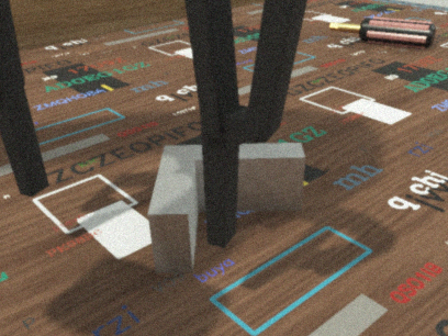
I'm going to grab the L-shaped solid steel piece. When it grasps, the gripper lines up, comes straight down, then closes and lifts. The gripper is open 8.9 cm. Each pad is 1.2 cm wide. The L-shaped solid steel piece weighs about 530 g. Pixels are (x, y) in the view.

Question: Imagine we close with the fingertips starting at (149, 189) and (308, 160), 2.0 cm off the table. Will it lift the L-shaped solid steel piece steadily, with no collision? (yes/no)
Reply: yes
